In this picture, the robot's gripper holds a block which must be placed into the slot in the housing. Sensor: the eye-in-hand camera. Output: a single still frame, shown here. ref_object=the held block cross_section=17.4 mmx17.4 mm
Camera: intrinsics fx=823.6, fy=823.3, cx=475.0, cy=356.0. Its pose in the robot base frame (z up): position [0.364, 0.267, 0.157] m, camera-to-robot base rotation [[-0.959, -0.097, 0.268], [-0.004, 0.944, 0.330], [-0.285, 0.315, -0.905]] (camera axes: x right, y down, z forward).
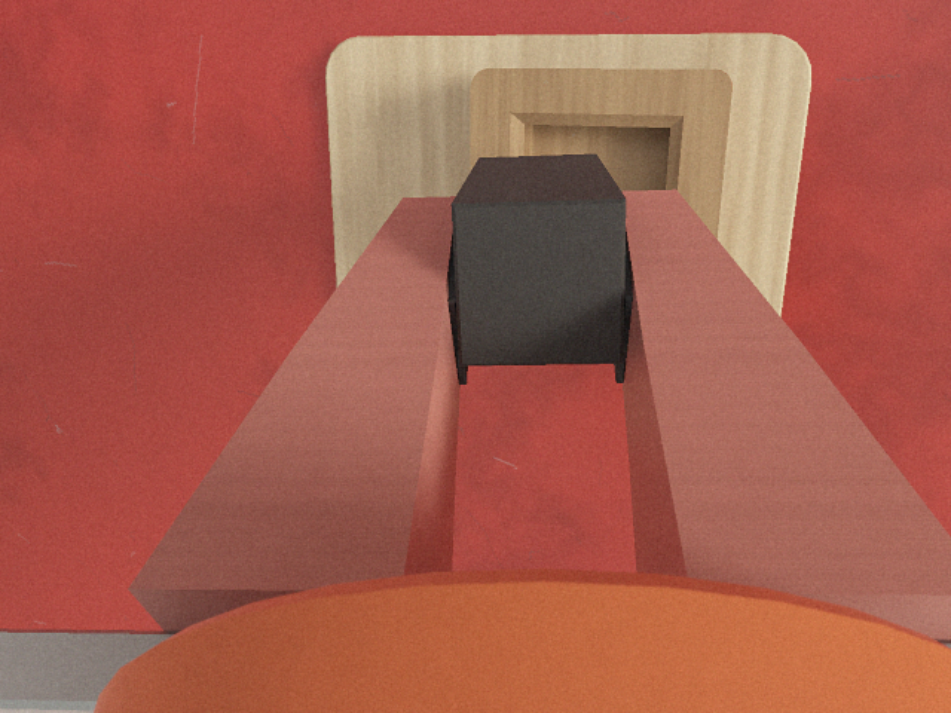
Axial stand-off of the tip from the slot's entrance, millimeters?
Can't tell exactly from nearly end-on: roughly 3 to 18 mm. A side view would help.
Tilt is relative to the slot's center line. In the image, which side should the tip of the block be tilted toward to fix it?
Right
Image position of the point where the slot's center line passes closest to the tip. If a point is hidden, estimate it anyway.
(578, 212)
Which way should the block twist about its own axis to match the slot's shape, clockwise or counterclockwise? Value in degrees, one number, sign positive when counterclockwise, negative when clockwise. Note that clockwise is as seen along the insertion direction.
-2
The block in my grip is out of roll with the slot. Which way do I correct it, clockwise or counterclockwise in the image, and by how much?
Clockwise, by 2°.
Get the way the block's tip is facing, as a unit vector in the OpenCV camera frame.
[0.07, -0.33, 0.94]
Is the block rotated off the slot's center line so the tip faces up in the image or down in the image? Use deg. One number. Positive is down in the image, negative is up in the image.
0
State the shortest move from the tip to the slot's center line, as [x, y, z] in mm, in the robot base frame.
[-6.2, -0.6, 0.0]
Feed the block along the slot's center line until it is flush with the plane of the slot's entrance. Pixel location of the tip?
(552, 203)
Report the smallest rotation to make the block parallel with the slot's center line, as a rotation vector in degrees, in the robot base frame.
[0, 13, 0]
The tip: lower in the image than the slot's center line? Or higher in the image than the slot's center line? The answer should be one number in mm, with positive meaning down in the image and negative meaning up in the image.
+1
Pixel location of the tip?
(538, 213)
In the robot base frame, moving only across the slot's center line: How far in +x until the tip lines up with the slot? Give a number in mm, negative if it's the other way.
-6
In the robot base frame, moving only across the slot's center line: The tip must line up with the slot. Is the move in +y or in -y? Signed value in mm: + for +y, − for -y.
-1
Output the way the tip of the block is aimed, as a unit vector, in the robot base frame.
[0.22, -0.01, -0.98]
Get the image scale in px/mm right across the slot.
6.1
